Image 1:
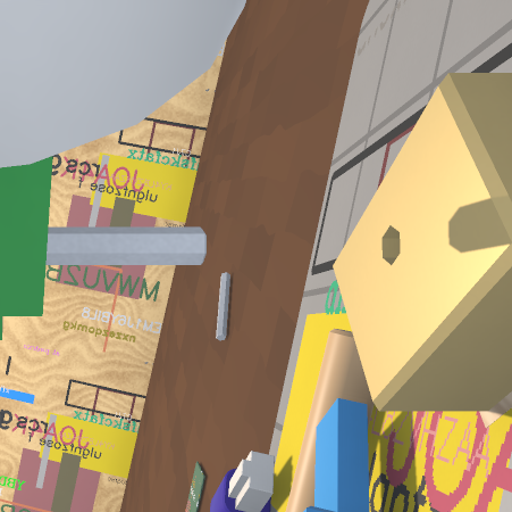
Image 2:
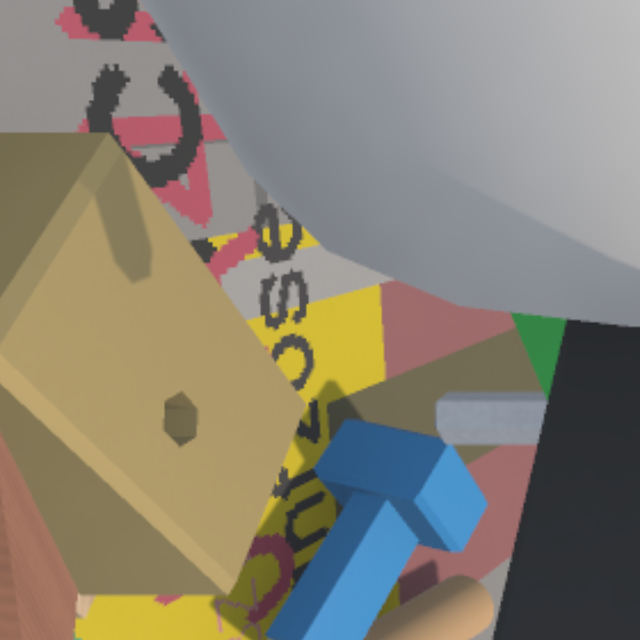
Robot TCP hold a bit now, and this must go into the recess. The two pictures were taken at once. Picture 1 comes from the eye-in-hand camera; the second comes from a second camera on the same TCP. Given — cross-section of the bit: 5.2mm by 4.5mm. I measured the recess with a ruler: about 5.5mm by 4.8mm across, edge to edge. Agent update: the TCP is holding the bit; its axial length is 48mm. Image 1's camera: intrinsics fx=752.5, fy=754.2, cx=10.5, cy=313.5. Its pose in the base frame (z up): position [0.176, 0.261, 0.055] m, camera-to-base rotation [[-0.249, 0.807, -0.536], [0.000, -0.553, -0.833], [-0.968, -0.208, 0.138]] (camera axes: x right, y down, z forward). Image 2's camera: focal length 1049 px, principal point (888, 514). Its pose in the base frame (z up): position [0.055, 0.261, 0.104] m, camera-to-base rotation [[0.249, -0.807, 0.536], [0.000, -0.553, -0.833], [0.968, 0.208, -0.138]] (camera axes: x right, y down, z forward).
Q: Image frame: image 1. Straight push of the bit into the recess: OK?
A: Yes. It's lined up and straight, so slide it straight in.
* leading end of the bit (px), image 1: (203, 246)
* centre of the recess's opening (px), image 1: (390, 245)
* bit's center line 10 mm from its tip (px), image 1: (129, 245)
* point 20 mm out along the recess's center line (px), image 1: (243, 245)
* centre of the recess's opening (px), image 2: (181, 419)
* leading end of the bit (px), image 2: (443, 418)
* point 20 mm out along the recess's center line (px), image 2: (386, 419)
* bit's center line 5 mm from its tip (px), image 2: (494, 418)
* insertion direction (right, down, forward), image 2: [-1.00, 0.00, 0.00]
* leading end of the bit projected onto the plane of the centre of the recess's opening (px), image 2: (181, 418)
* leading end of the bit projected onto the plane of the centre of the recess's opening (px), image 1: (391, 246)
